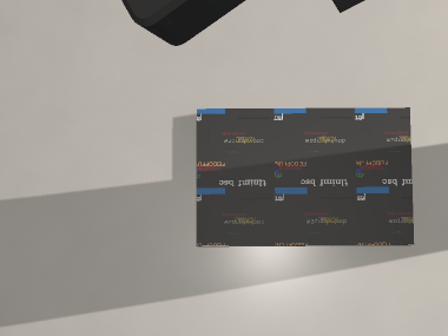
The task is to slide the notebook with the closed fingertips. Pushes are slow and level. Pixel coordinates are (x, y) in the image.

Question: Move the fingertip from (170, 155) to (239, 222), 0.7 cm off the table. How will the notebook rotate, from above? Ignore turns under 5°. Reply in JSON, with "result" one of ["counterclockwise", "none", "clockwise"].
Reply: {"result": "counterclockwise"}
